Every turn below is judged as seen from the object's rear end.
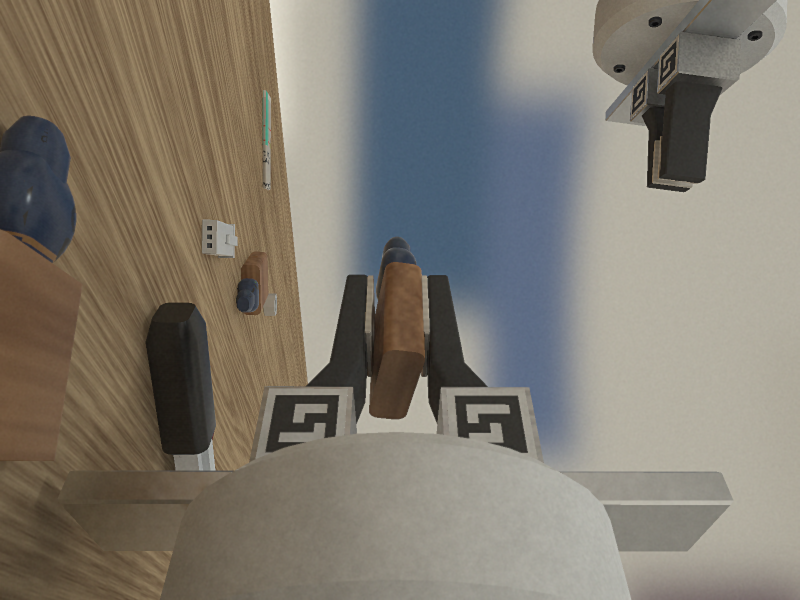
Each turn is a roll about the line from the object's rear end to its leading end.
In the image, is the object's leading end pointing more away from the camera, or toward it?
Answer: Away
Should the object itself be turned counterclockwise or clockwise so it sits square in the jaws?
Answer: Counterclockwise
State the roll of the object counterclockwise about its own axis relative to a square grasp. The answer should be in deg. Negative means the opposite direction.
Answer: -10
